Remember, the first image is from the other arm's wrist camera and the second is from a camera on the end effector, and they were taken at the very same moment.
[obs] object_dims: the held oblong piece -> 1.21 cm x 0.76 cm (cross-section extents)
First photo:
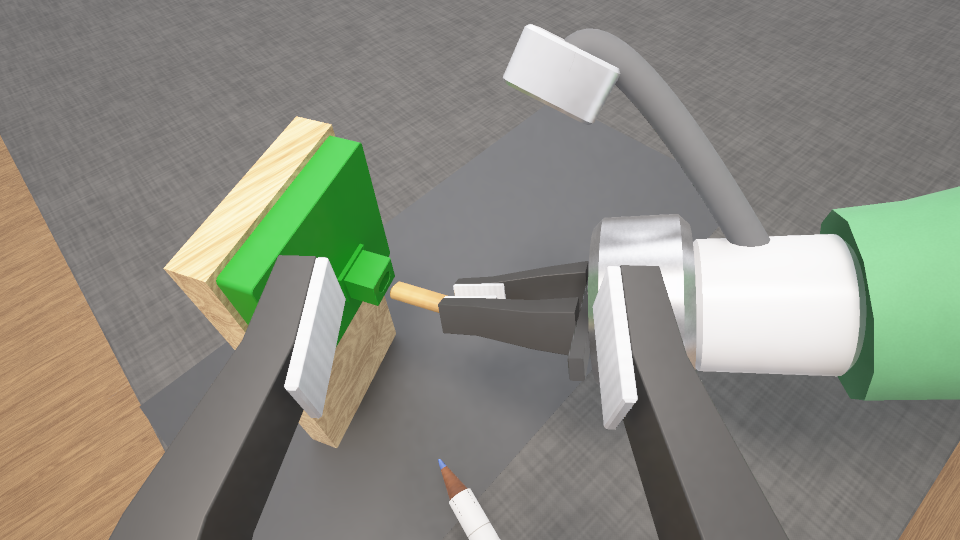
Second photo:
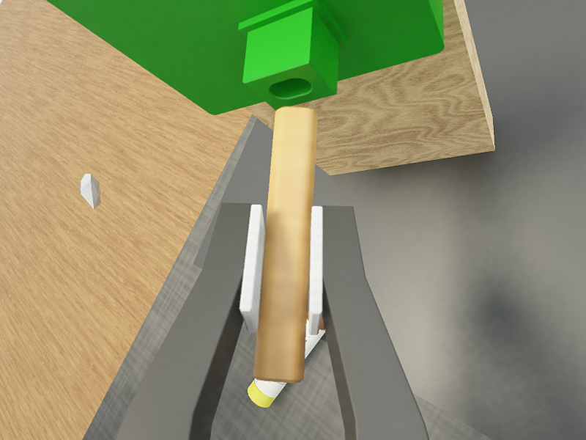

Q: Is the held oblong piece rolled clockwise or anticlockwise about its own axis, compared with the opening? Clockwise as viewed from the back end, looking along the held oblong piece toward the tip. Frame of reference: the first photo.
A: Clockwise
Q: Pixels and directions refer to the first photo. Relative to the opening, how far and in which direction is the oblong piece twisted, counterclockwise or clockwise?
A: It's twisted 30° clockwise.
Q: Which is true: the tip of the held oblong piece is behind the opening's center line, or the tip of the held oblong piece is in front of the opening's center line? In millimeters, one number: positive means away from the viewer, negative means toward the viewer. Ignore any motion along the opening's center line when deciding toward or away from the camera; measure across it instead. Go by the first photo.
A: 3.7
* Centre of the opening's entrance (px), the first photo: [384, 282]
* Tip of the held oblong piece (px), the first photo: [394, 289]
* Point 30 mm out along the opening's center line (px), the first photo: [437, 297]
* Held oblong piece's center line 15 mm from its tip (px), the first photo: [420, 297]
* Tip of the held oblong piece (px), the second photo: [296, 112]
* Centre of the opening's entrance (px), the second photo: [290, 89]
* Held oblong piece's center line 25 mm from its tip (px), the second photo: [290, 195]
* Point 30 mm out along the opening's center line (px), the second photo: [282, 191]
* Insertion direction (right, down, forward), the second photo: [0.06, -0.96, 0.26]
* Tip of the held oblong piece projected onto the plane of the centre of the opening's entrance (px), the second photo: [297, 97]
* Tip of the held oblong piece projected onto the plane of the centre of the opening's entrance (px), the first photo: [386, 287]
